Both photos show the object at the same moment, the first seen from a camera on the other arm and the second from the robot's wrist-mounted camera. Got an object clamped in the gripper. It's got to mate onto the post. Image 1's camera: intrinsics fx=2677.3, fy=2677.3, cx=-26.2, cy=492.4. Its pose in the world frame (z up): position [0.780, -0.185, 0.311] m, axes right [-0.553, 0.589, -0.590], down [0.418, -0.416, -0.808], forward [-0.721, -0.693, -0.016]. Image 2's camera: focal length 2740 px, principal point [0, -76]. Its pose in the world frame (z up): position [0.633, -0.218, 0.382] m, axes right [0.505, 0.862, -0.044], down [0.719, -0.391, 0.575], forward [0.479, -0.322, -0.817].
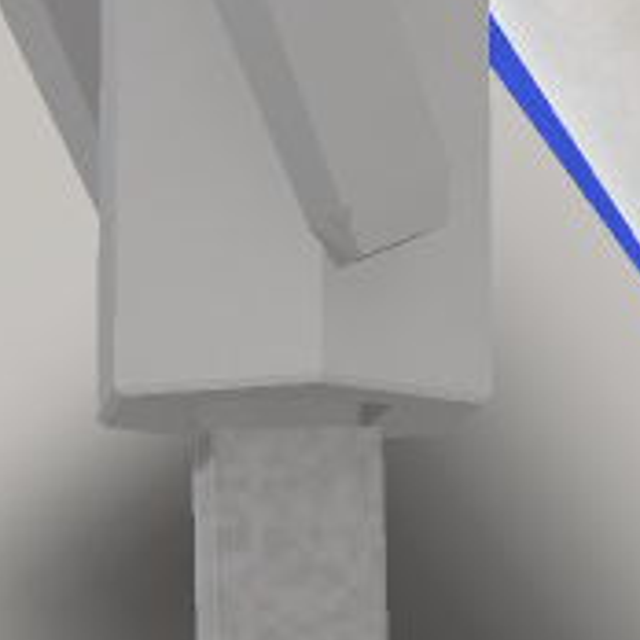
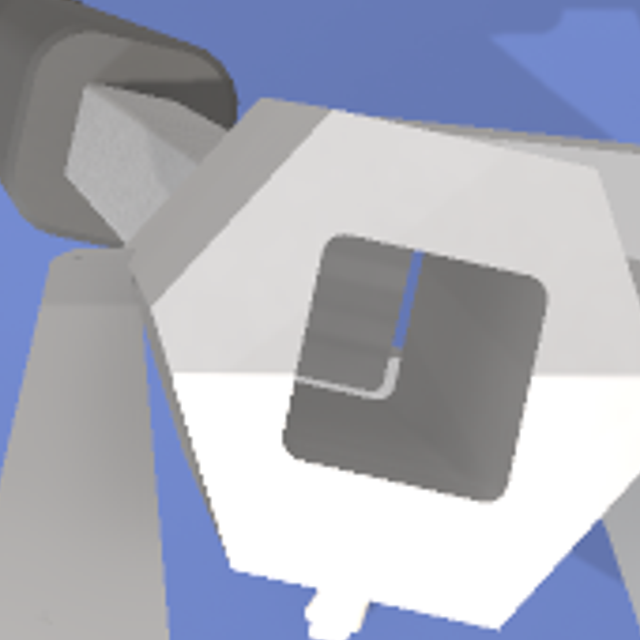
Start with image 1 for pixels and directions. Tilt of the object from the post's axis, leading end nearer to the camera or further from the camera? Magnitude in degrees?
nearer, 5°
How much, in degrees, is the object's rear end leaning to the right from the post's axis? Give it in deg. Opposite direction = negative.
1
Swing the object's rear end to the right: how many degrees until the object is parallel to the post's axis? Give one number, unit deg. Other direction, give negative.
-1
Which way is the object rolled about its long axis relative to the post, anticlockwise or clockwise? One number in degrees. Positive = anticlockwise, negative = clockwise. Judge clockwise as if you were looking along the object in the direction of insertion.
0
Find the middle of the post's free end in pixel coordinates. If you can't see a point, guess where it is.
[285, 434]
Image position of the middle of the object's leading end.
[287, 416]
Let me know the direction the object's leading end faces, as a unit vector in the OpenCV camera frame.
[-0.02, 0.99, -0.13]
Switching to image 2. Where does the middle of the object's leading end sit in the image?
[323, 295]
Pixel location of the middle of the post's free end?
[319, 295]
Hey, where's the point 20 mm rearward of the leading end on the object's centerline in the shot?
[395, 353]
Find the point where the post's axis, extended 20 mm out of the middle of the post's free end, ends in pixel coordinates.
[433, 385]
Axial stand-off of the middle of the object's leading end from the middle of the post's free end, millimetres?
0.7 mm
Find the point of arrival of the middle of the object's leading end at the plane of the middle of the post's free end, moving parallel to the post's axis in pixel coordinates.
[320, 293]
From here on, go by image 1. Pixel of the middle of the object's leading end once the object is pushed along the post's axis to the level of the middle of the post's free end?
[287, 434]
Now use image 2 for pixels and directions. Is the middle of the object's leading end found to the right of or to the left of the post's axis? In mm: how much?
0.0 mm
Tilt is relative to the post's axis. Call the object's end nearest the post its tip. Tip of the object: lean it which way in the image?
Left
